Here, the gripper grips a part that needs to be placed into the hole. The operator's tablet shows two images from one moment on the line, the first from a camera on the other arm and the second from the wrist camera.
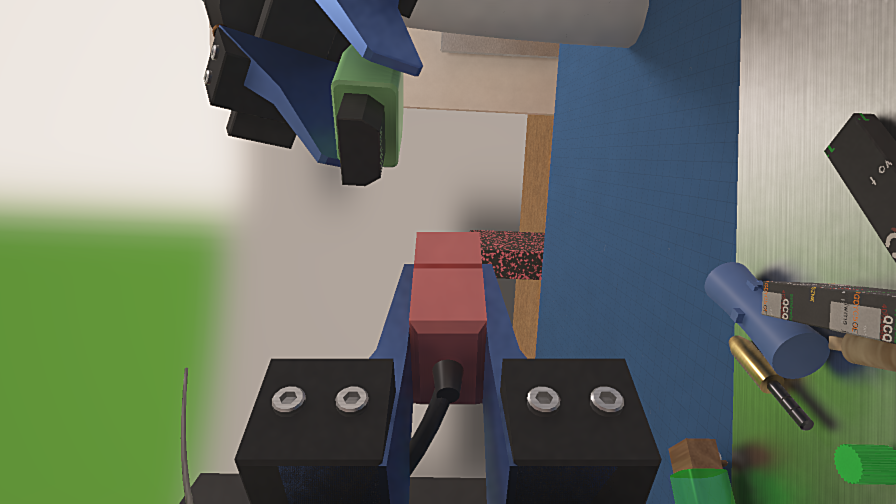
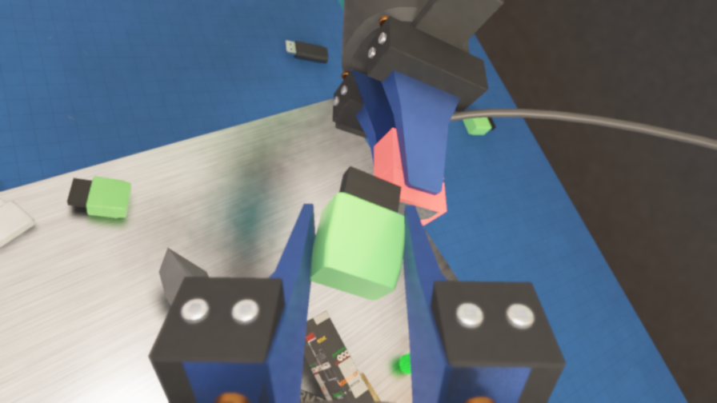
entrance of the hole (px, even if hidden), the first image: [447, 272]
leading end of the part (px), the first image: [359, 154]
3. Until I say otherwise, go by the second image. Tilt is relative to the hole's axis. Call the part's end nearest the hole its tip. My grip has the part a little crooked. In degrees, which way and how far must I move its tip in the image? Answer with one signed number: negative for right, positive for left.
8°
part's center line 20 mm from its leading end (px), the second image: [359, 240]
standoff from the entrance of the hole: 5.2 mm
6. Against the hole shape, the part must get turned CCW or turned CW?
CW
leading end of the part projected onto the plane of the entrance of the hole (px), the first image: [356, 165]
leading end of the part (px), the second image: [370, 182]
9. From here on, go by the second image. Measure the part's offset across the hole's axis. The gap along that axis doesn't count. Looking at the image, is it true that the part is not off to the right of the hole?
Yes
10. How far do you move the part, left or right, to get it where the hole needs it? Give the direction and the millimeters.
13.1 mm right
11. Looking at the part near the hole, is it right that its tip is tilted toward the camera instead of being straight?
No
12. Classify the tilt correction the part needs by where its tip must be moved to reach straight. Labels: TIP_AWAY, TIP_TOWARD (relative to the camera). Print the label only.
TIP_TOWARD
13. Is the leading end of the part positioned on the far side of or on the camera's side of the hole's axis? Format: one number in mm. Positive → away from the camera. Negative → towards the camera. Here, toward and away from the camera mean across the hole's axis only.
-31.2
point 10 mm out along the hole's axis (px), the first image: [447, 248]
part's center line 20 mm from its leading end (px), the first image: [370, 108]
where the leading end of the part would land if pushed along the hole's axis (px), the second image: [370, 168]
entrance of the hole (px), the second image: [410, 211]
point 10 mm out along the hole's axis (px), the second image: [411, 236]
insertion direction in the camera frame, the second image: [0.01, -0.88, 0.47]
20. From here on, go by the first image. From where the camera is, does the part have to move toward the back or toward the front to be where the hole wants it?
back
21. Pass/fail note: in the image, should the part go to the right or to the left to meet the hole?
To the right
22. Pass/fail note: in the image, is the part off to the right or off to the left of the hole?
Off to the left
